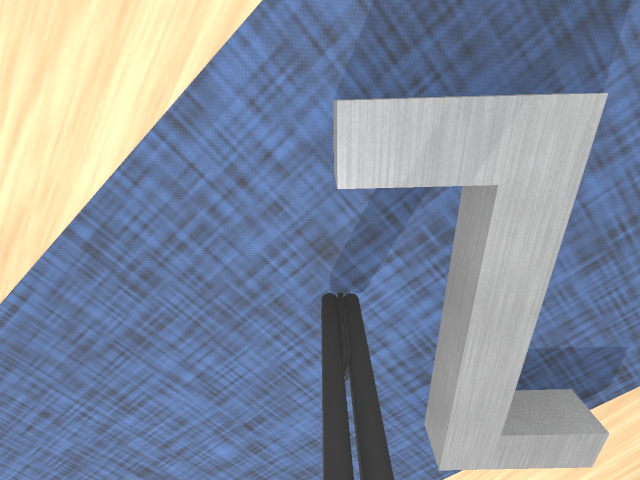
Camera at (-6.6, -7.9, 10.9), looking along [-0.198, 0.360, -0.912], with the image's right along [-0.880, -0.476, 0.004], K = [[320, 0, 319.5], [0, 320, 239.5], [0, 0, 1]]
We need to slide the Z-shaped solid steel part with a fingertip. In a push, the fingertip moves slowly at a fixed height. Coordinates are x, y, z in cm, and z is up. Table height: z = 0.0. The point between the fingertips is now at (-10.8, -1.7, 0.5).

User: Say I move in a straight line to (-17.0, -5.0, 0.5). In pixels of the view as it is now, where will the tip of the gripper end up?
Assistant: (516, 305)

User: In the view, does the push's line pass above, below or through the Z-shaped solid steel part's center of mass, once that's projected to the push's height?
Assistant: Through it

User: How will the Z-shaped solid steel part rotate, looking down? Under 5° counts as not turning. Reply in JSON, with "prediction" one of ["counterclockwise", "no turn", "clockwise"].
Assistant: {"prediction": "no turn"}
